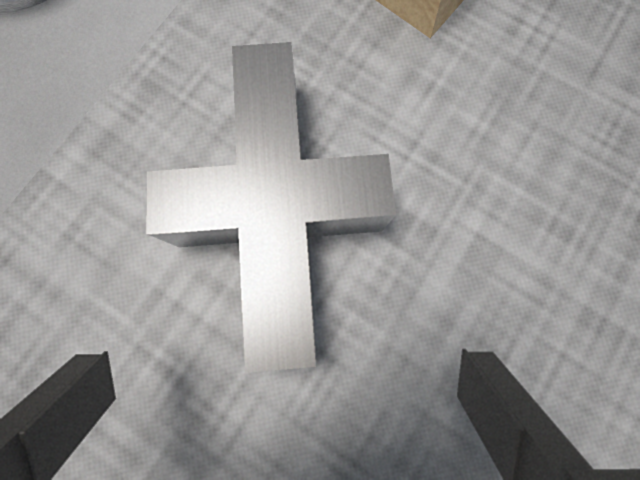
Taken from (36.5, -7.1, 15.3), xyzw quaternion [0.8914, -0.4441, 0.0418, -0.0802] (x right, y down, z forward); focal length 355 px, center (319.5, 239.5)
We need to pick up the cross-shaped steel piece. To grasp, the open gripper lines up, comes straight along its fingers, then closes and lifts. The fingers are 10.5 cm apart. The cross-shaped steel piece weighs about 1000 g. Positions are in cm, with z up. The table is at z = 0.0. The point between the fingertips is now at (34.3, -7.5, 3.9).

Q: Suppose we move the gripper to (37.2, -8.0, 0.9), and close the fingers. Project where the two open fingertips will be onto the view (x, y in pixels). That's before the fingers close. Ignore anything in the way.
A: (214, 305) and (478, 304)

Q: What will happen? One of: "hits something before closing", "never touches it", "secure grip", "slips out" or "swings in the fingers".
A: swings in the fingers
